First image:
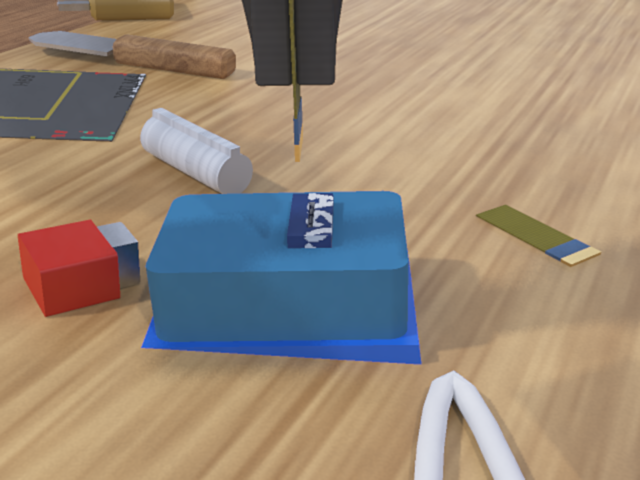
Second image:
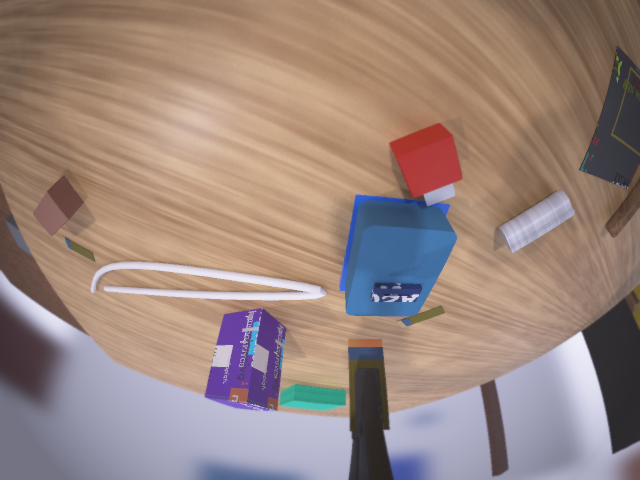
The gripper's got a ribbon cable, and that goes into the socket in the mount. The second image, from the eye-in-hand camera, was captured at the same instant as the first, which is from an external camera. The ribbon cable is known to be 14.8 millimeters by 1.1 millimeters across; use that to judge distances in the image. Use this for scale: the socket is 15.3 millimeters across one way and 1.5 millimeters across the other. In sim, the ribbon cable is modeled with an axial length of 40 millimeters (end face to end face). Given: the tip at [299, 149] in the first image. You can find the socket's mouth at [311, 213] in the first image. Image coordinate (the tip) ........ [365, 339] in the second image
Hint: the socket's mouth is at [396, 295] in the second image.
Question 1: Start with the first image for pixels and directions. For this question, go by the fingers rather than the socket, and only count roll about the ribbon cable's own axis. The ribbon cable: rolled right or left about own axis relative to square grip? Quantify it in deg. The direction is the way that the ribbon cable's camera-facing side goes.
0°

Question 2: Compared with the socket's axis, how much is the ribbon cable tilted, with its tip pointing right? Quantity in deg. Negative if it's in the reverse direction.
-1

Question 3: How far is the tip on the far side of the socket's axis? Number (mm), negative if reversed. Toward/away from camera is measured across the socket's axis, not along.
-18.9

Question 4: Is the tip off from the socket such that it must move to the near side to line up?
No

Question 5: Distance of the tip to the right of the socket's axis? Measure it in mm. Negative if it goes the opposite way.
-2.1

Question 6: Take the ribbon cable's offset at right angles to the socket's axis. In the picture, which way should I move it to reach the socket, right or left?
right
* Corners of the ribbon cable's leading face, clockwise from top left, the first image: [298, 137], [303, 137], [299, 162], [295, 162]
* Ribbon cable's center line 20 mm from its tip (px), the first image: [295, 63]
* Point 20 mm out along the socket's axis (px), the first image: [307, 141]
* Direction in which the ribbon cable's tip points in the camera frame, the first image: [0.03, 0.88, 0.47]
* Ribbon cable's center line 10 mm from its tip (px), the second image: [366, 360]
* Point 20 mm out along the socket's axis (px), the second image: [403, 329]
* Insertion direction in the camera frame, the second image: [0.03, -0.64, 0.77]
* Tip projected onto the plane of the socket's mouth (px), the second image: [360, 293]
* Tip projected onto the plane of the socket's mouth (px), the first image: [304, 248]
